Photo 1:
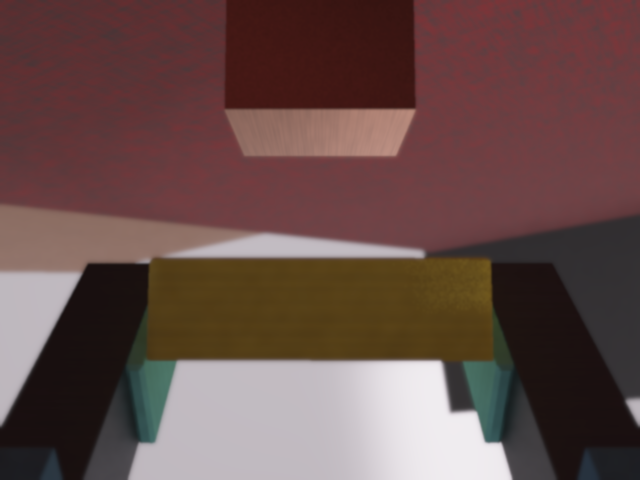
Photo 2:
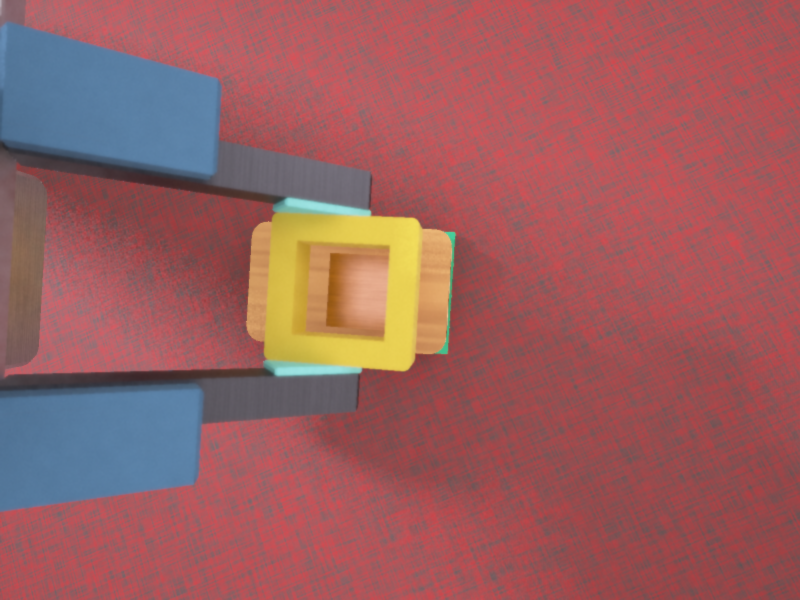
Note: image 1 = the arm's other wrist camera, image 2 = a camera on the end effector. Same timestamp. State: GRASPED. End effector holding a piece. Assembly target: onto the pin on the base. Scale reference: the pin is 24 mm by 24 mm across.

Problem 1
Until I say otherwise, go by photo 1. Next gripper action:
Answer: It's lined up and straight, so slide it straight on.
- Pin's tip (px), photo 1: (320, 135)
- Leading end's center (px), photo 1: (320, 271)
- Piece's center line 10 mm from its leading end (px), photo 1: (319, 344)
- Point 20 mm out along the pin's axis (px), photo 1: (320, 276)
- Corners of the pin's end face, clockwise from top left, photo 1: (224, 109), (415, 109), (395, 156), (244, 156)
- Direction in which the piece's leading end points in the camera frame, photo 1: [0.00, -0.99, 0.13]
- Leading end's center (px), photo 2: (350, 290)
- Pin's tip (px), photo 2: (364, 291)
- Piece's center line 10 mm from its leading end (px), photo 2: (341, 290)
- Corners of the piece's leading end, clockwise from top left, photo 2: (288, 219), (423, 225), (414, 365), (280, 354)
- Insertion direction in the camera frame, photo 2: [0.11, 0.00, 0.99]
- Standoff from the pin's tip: 19.3 mm
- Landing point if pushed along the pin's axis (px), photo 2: (364, 291)
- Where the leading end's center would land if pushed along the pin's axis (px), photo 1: (320, 135)

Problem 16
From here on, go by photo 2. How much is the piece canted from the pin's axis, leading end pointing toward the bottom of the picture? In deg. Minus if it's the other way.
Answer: 0

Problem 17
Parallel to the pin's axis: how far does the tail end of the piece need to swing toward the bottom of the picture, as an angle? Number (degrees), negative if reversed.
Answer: 0
